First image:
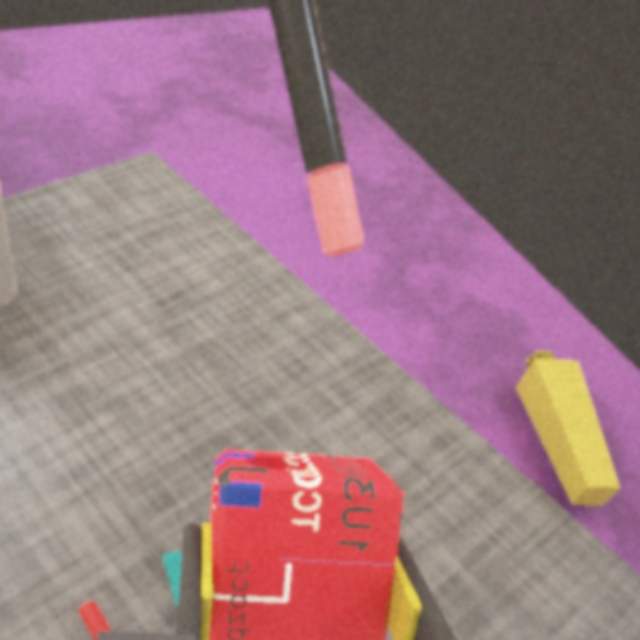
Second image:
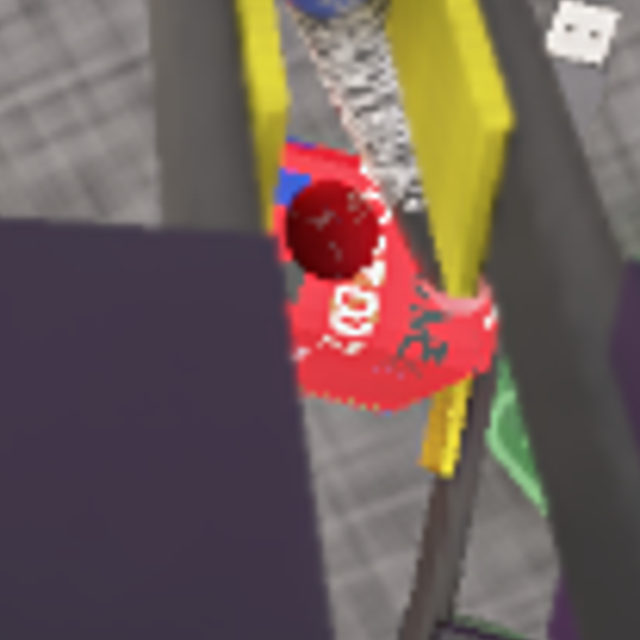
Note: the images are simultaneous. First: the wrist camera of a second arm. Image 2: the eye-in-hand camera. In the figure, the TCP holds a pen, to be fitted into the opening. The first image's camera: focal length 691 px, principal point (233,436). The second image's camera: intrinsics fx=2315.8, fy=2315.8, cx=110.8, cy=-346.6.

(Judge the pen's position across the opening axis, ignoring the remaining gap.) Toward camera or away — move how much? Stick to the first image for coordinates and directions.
10 mm away from the camera.
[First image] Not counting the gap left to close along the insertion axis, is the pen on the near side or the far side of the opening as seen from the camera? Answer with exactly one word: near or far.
near
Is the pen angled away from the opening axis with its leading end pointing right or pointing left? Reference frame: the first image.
right
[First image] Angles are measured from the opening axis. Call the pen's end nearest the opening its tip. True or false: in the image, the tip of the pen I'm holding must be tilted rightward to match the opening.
False
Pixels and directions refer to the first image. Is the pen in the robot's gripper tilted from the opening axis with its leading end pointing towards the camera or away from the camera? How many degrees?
7 deg away
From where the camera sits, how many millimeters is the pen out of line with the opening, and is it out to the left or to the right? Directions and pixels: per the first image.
9 mm, to the right
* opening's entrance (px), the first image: (277,462)
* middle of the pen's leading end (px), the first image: (344,253)
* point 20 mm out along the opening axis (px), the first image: (286,361)
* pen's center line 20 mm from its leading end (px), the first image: (318,131)
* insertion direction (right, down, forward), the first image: [-0.07, 0.98, 0.19]
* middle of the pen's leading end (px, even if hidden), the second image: (459,282)
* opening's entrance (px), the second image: (332,230)
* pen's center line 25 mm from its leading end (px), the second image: (441,239)
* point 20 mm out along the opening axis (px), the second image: (370,198)
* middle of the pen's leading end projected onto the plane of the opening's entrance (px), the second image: (369,336)
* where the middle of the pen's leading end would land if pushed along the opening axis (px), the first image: (321,479)
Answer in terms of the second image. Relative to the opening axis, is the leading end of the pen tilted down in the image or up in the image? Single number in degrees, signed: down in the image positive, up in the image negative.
0
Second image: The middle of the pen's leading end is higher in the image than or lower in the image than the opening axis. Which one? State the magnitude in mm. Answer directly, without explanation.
13 mm lower
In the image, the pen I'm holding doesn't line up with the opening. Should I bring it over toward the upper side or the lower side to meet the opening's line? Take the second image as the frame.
upper
